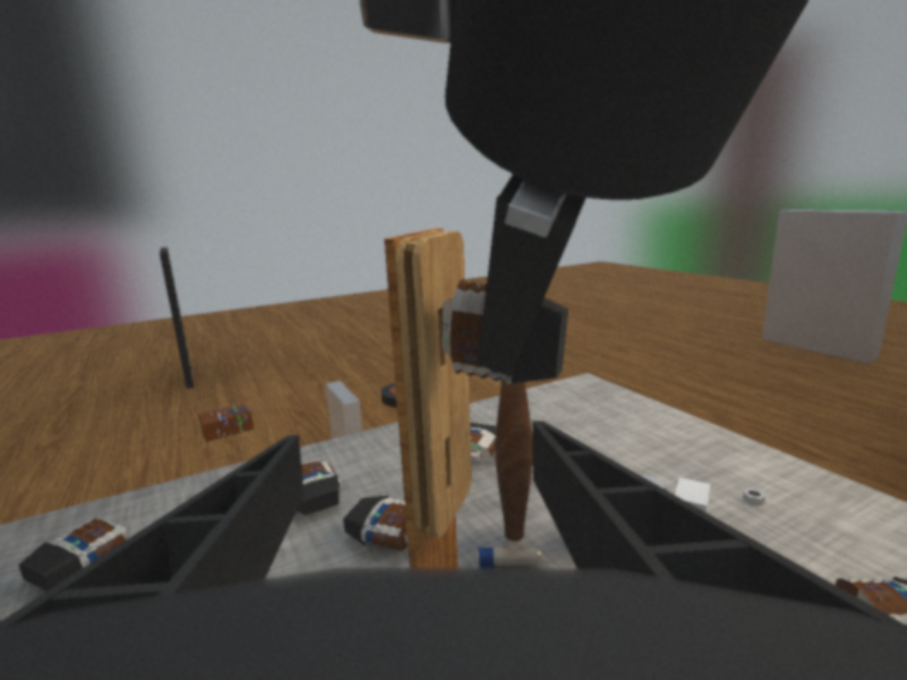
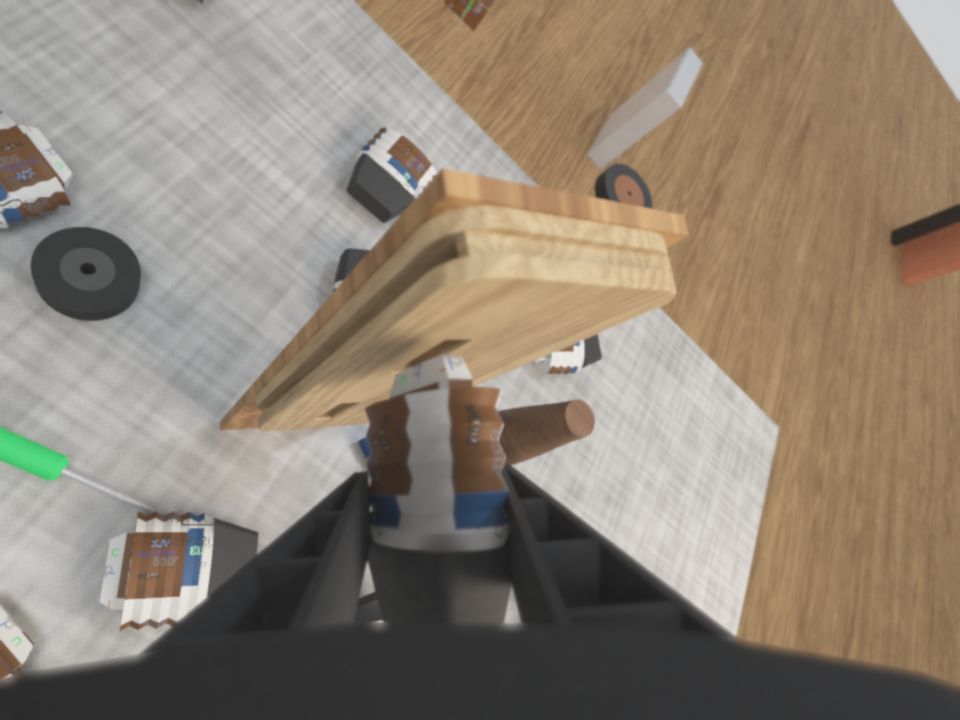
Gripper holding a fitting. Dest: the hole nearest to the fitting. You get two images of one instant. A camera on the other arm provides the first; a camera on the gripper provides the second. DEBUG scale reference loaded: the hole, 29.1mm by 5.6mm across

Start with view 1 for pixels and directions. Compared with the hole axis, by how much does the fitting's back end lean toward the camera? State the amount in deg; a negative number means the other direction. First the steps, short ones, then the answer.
If it were straight, the fitting would be seen about 68° from end-on
It's seen about 66° from end-on
Its back end leans 68 - 66 = 2° toward the camera, so its tip points away from the camera
=> +2

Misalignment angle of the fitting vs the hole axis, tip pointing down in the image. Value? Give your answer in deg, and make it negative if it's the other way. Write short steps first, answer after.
Tip at (444, 324)
50 mm back along its center line: (550, 341)
If it were straight, that would be at (552, 331)
The difference has a component of 10.5 px down in the image
At about 2.33 px/mm, that's 10.5 / 2.33 = 4.5 mm
Its back end leans asin(4.5 / 50) = 5° that way, so its tip points up in the image
=> -5

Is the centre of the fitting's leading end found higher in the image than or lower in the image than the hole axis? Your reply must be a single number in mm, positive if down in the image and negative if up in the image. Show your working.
Tip at (444, 324), hole at (442, 338)
Gap along the axis ≈ 3.8 mm
Pushed straight in, it lands at (437, 324)
Its miss has a component of 13.4 px up in the image
Scale that way ≈ 2.1 px/mm
Offset = 13.4 / 2.1 = 6.4 mm
=> -6.4

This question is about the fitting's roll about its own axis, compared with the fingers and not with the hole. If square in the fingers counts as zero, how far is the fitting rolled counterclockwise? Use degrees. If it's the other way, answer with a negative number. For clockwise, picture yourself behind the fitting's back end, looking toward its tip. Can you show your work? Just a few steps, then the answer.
Across its tip, its midline runs from (444, 348) to (445, 301)
Square in the fingers, that would run from (449, 342) to (440, 306)
So it's rolled about 28° clockwise
=> -28

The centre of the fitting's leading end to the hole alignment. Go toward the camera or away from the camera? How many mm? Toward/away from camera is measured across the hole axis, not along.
Away, 7.3 mm

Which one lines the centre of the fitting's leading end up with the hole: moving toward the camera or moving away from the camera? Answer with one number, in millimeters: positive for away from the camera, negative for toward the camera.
+7.3
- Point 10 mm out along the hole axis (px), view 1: (461, 339)
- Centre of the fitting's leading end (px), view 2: (426, 365)
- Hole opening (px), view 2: (427, 358)
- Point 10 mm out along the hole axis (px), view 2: (433, 399)
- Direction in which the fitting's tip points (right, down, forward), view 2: [-0.06, -0.98, 0.17]
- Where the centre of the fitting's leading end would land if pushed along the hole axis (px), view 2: (423, 348)
